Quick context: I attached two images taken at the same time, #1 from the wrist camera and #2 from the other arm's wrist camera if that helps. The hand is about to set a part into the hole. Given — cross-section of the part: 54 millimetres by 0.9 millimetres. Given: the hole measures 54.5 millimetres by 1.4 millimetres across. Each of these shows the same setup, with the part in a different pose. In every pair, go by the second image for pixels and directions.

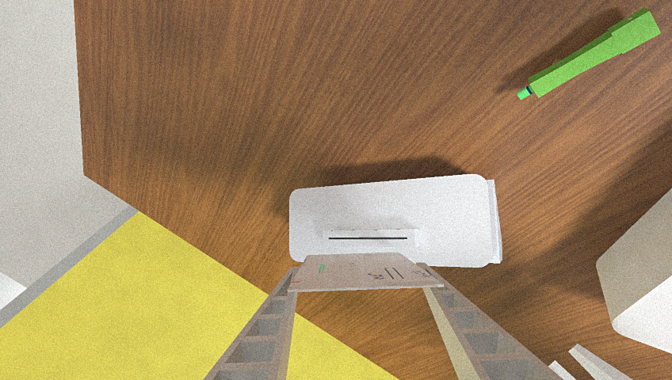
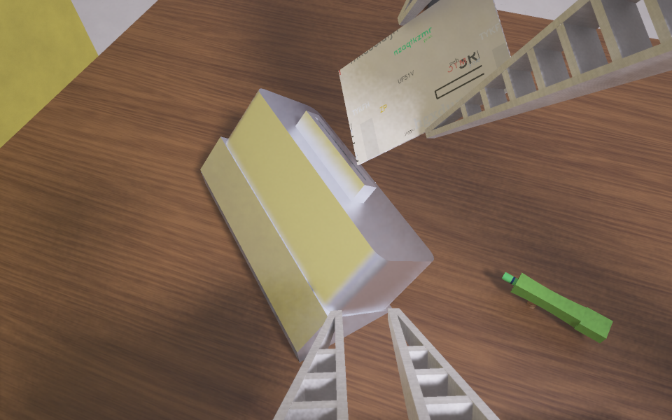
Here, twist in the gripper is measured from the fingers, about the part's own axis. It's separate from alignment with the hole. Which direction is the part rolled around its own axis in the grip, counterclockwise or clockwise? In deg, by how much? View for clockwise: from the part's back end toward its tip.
0°
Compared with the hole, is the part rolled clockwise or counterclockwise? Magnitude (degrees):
0°
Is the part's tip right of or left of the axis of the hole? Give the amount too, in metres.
Left, 0.0062 m
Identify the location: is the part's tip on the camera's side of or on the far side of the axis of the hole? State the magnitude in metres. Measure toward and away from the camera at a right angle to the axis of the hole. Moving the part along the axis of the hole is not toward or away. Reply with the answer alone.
Camera's side, 0.0064 m
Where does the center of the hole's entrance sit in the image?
(339, 147)
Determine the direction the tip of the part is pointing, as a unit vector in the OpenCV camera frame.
[-0.70, 0.29, 0.65]

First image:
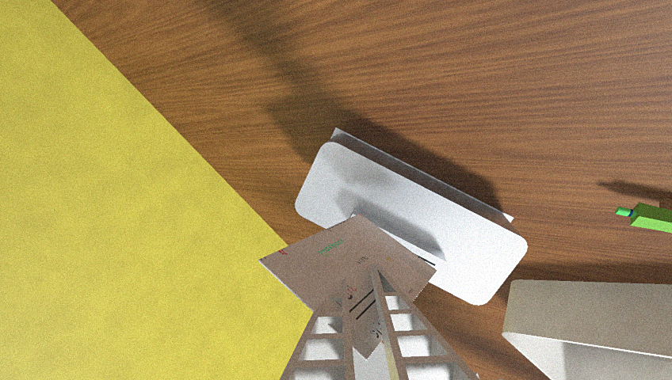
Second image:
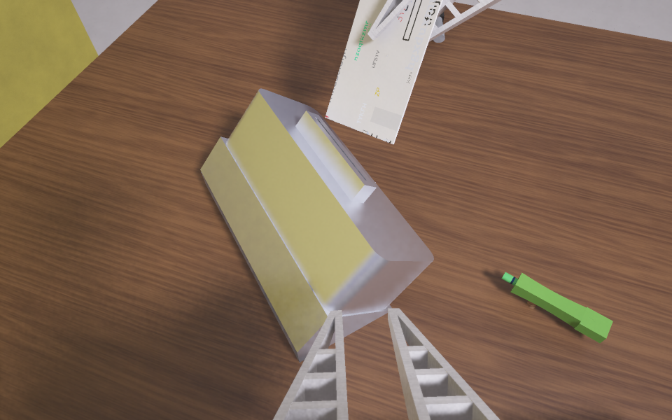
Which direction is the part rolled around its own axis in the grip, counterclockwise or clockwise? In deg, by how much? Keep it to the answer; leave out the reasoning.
Clockwise, 30°
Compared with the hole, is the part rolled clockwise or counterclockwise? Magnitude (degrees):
0°
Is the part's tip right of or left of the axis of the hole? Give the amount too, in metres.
Right, 0.0020 m
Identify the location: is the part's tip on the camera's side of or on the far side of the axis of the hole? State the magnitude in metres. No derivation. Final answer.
Far side, 0.0075 m
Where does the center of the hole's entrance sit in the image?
(339, 147)
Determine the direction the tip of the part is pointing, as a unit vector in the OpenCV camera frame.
[-0.29, 0.92, 0.25]

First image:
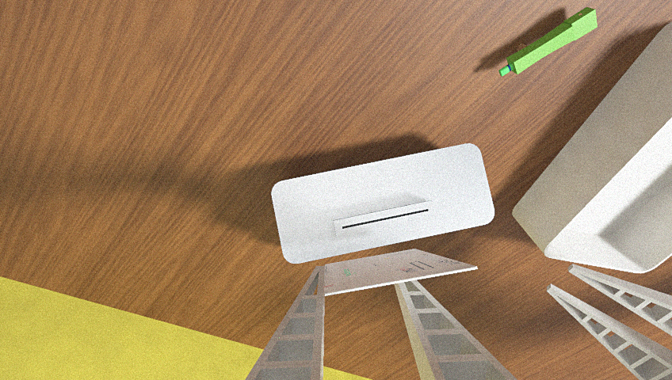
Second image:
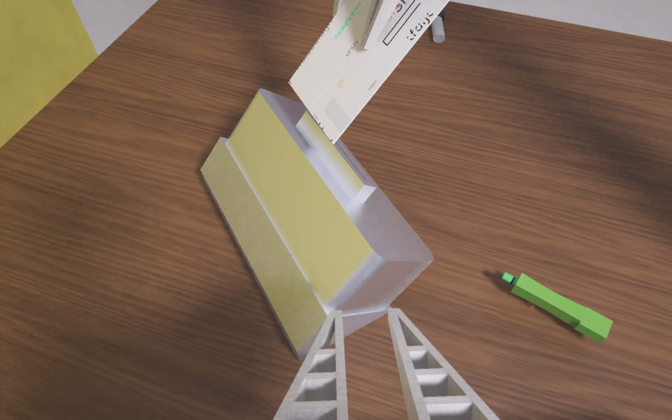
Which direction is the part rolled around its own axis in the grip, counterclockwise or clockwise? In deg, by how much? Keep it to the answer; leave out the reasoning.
Counterclockwise, 8°
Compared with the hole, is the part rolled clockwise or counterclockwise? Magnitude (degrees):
Clockwise, 2°
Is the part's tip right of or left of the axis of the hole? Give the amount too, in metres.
Left, 0.0243 m
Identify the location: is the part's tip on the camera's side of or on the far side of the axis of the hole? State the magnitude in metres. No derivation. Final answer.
Camera's side, 0.0052 m
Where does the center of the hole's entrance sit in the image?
(339, 147)
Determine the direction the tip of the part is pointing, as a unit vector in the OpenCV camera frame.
[-0.60, 0.69, 0.40]

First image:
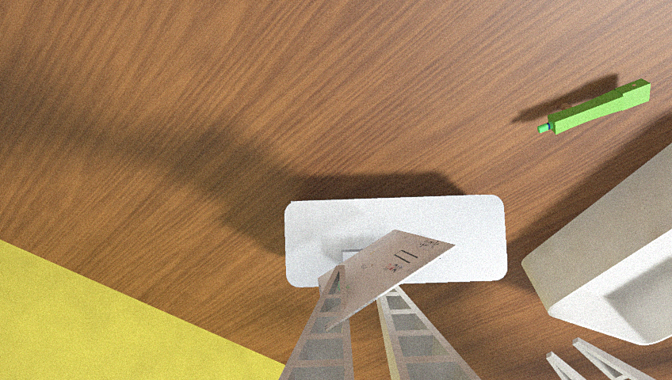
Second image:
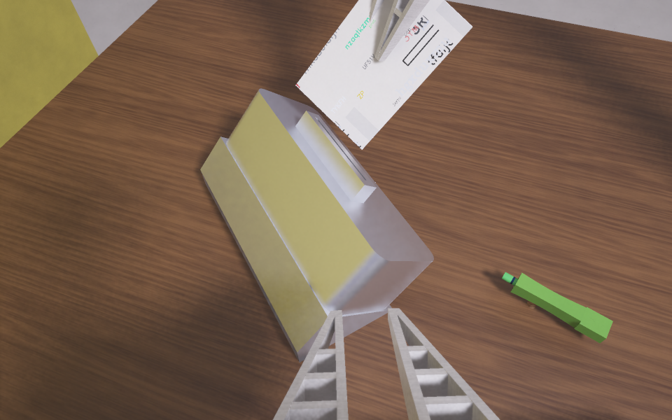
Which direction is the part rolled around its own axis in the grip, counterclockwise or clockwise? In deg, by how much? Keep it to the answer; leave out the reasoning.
Counterclockwise, 30°
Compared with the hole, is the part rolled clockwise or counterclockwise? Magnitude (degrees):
Counterclockwise, 30°
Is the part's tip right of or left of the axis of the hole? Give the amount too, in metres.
Left, 0.0149 m
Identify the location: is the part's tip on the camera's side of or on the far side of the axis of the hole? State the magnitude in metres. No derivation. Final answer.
Far side, 0.0187 m
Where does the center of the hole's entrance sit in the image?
(339, 147)
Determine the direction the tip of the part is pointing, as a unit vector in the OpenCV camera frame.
[-0.61, 0.65, 0.45]

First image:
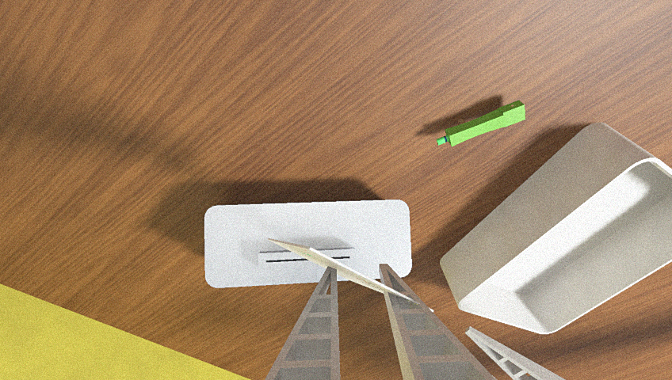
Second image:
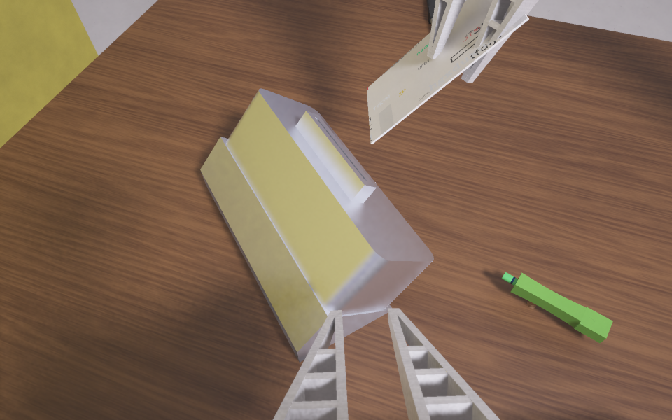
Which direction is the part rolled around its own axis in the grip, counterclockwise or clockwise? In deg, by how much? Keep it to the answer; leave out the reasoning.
Clockwise, 29°
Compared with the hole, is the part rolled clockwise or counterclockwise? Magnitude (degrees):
Clockwise, 29°
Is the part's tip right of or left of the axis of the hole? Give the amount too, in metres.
Right, 0.0019 m
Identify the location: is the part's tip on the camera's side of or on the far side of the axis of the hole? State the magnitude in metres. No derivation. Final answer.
Far side, 0.0025 m
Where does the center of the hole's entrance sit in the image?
(339, 147)
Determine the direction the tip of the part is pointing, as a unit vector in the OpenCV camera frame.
[-0.70, 0.51, 0.50]

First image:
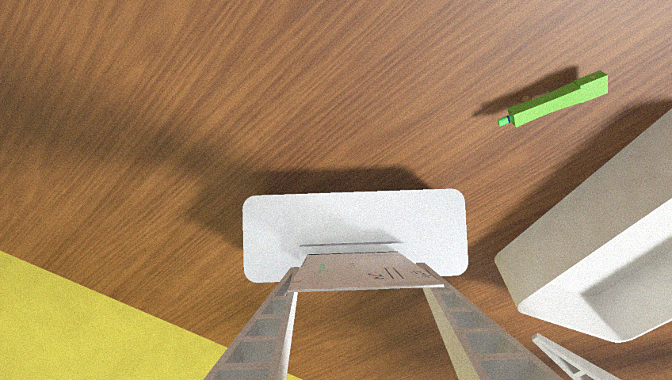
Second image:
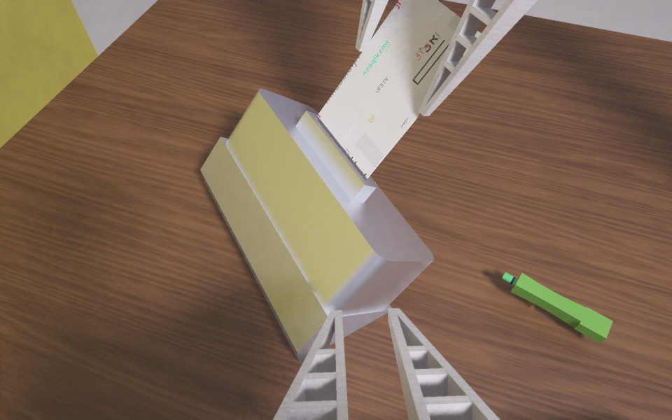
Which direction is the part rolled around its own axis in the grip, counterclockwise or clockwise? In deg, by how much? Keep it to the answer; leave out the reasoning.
0°
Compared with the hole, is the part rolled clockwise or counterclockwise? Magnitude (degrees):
0°
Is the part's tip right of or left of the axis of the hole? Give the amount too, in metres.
0.0000 m
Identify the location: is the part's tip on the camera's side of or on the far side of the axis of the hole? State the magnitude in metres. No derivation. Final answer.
0.0000 m
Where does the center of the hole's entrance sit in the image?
(339, 147)
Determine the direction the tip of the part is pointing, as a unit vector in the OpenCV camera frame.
[-0.58, 0.71, 0.41]
